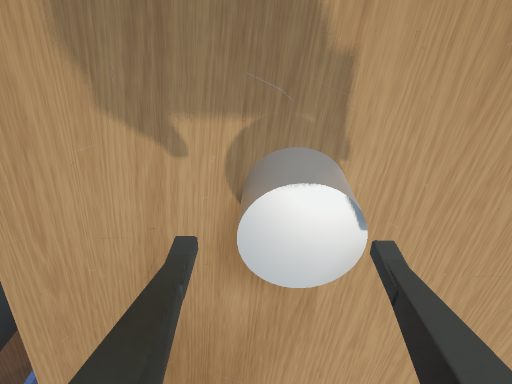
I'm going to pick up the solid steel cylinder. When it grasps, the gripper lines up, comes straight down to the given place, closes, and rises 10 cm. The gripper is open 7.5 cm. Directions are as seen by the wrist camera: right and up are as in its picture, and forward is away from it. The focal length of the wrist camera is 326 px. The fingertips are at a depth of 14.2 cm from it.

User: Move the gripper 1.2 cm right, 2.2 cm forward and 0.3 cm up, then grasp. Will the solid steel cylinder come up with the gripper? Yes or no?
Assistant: Yes

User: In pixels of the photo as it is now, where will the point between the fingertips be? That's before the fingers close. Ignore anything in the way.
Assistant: [304, 232]

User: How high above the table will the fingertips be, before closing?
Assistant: 3.3 cm
